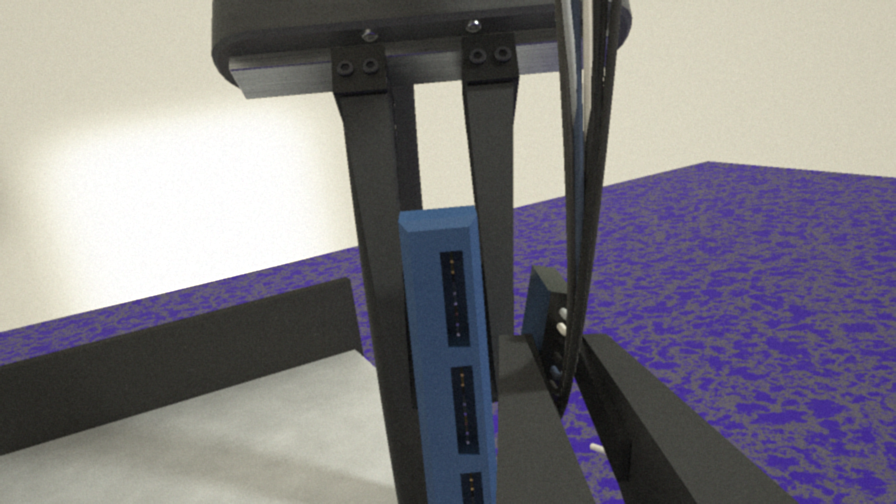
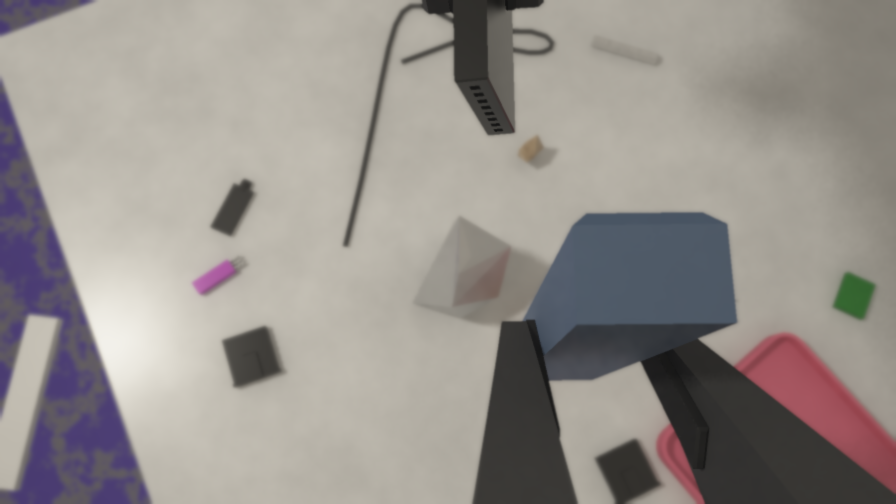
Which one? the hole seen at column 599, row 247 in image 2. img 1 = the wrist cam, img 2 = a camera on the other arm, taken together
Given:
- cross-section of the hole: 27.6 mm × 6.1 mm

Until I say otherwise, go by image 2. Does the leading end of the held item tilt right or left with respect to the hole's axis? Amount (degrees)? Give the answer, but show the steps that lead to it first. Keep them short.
Leading end at (487, 110)
10 mm back along its center line: (486, 56)
If it were straight, that would be at (486, 58)
The difference has a component of 0.3 px right
At about 5.69 px/mm, that's 0.3 / 5.69 = 0.1 mm
Its back end leans asin(0.1 / 10) = 1° that way, so its leading end points left
=> Left, 1 degree
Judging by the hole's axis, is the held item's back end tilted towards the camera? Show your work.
Leading end at (487, 110)
10 mm back along its center line: (486, 56)
If it were straight, that would be at (486, 58)
The difference has a component of 1.8 px towards the camera
At about 2.8 px/mm, that's 1.8 / 2.8 = 0.6 mm
Its back end leans asin(0.6 / 10) = 3° that way, so its leading end points away from the camera
=> Yes
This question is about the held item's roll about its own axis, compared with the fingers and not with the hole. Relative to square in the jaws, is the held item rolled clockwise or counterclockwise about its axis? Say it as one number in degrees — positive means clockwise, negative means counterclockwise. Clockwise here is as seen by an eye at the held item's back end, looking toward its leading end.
8
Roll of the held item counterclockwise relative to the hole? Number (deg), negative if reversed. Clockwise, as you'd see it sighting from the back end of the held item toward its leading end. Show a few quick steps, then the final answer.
Across its leading end, its midline runs from (472, 112) to (503, 109)
Matched to the hole, that would run from (471, 110) to (503, 110)
So it's rolled about 13° clockwise
=> -13
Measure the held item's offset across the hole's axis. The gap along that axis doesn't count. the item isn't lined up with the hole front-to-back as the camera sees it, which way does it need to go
back, away from the camera
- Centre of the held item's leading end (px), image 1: (534, 320)
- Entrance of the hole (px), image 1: (455, 300)
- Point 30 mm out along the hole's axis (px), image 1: (460, 341)
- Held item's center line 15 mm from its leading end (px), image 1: (543, 340)
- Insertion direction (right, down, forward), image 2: [0.01, 0.97, -0.24]
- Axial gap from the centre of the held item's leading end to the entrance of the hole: 24.2 mm
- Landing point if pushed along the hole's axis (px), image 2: (490, 246)
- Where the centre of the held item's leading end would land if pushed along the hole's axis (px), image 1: (521, 290)
